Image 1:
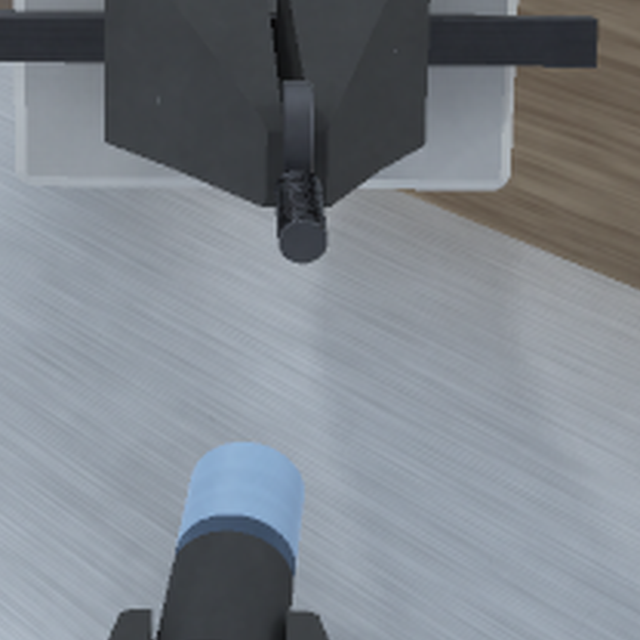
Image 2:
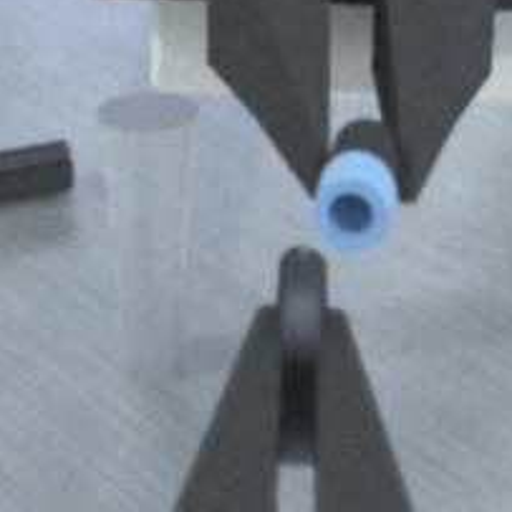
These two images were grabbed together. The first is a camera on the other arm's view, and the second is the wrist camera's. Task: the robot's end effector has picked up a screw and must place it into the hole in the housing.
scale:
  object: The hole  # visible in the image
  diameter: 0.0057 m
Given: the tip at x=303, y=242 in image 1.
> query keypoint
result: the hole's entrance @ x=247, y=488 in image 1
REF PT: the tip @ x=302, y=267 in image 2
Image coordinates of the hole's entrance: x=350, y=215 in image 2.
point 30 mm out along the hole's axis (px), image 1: x=280, y=294
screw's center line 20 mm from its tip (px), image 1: x=294, y=151
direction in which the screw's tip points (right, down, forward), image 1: [0.01, 0.43, -0.90]
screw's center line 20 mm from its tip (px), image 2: x=299, y=377
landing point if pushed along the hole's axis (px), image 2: x=334, y=161
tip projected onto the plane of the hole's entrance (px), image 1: x=275, y=425
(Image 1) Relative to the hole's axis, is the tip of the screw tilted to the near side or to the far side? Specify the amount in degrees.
near side, 2°
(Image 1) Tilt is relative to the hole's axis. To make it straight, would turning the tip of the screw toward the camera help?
No
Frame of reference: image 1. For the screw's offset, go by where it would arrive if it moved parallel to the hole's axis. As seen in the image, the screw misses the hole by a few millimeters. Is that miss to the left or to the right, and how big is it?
To the right, 1 mm
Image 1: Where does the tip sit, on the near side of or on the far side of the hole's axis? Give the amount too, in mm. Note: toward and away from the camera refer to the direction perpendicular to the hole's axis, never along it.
near side, 7 mm
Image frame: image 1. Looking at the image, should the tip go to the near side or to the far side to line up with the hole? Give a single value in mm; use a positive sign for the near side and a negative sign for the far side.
-7
